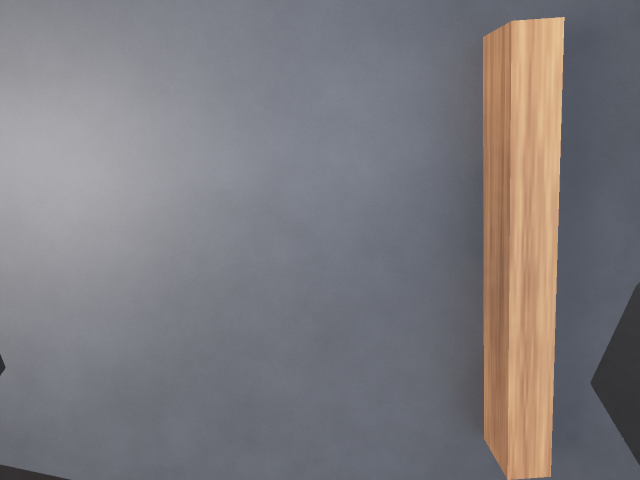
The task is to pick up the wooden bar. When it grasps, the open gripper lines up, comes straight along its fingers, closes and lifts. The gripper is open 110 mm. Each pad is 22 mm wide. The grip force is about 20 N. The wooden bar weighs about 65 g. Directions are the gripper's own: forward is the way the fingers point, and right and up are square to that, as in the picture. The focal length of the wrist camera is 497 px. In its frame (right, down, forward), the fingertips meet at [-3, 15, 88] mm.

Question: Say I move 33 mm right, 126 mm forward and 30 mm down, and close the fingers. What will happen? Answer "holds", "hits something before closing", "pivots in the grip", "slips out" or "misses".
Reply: hits something before closing

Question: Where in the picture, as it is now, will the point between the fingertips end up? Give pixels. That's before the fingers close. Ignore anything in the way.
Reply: [387, 181]
